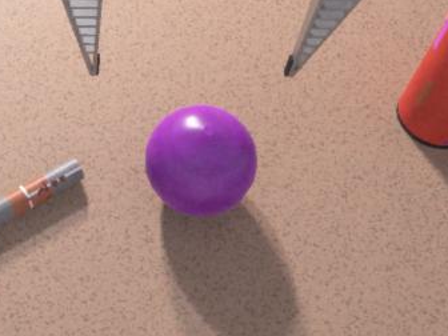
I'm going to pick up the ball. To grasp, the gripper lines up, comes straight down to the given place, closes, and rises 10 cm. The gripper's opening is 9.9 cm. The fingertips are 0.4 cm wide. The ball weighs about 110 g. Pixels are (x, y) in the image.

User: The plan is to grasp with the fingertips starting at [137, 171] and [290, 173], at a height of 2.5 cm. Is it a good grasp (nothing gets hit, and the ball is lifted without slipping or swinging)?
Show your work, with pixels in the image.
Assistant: Way in: clear.
The fingers overlap it by 4.6 cm from their tips.
Width at the pads: 7.0 cm
Once gripped, the pads press on it head-on.
Weight: about 110 g
Center of mass: [200, 160], 0.3 cm horizontally from the middle of where it's gripped
The pads can hold that.
Answer: Yes.
